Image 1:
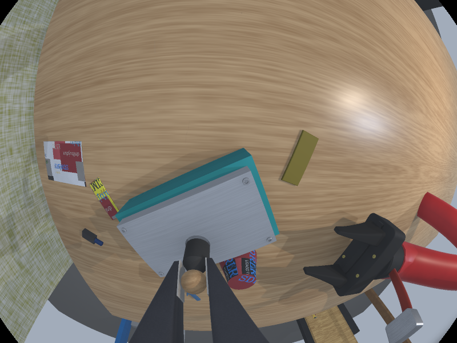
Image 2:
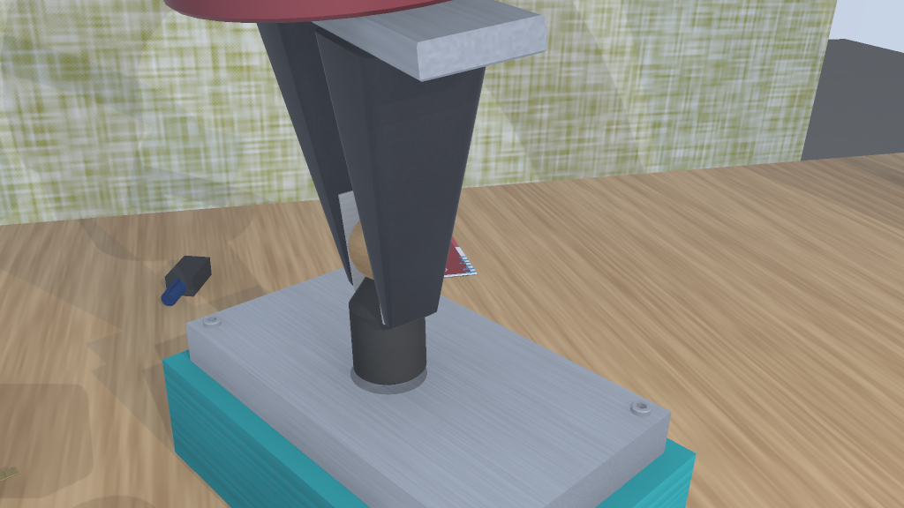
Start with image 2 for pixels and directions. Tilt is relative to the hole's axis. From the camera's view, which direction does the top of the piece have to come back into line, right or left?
Right
